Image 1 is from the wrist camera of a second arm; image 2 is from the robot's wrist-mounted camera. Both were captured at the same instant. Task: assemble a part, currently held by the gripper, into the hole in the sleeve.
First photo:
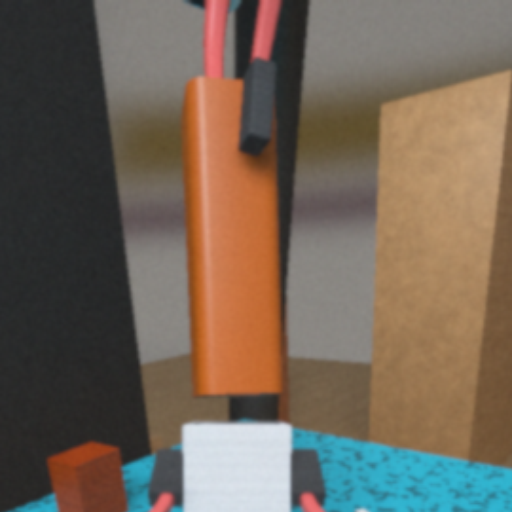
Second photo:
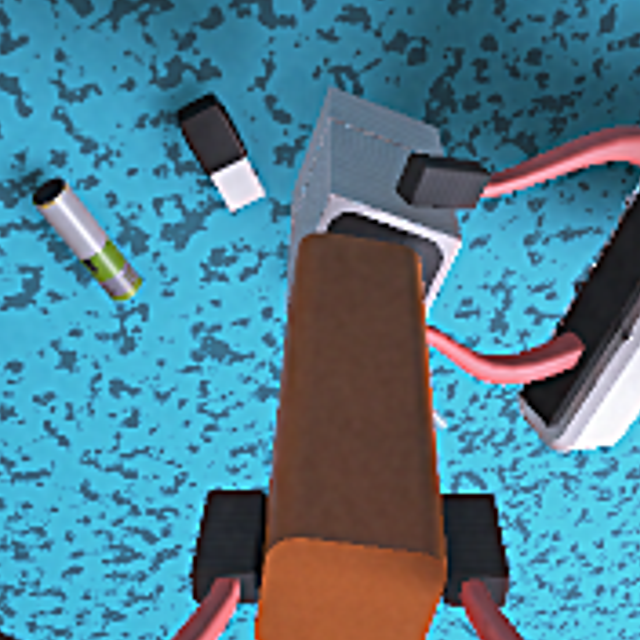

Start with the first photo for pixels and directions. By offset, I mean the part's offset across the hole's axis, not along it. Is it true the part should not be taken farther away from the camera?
Yes

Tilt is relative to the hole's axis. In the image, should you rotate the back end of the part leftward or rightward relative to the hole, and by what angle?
Rightward, 2°
